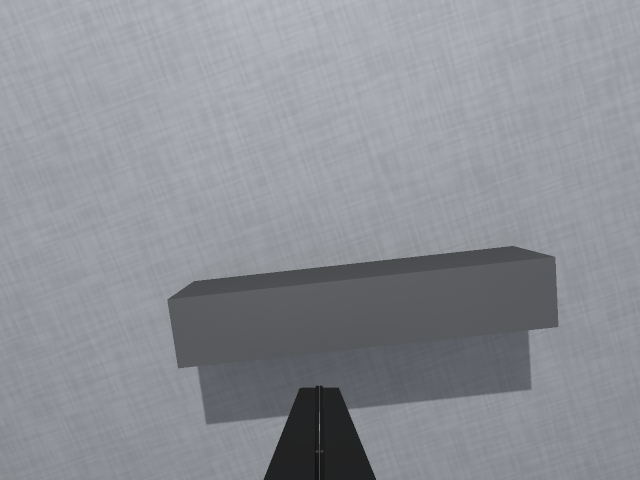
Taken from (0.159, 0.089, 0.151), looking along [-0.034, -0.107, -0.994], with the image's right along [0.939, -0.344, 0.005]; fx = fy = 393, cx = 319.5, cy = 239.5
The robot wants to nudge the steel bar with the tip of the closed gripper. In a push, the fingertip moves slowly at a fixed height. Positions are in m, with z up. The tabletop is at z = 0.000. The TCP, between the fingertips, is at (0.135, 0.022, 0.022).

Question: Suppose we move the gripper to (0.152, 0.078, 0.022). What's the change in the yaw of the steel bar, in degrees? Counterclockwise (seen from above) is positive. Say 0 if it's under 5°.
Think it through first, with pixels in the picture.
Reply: The push goes from (319, 402) to (308, 232).
In the picture, it goes mostly up.
The center of mass is at (359, 302). Projected to the push's height, it's at (362, 308).
The push's line passes left of the center of mass.
Pushing up, left of the center of mass, turns it clockwise.
Answer: -40

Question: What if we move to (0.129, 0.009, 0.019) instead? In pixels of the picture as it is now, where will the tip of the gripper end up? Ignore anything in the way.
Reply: (314, 436)

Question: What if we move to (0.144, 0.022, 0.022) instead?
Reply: (342, 393)
